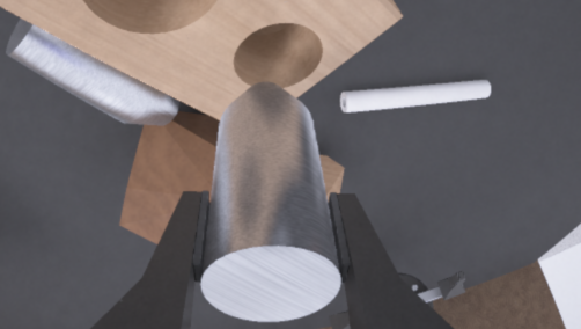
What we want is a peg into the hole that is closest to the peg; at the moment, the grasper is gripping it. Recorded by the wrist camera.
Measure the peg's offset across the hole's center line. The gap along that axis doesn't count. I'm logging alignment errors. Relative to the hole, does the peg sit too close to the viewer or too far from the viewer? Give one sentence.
It sits too far from the viewer.

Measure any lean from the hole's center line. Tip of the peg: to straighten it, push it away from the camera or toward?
Toward

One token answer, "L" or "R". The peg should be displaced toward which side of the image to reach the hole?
R

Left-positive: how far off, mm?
6.9 mm

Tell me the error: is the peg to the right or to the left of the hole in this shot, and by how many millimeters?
To the left, 6.9 millimeters

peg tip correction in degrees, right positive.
-5

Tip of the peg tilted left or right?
Right

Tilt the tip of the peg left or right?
Left
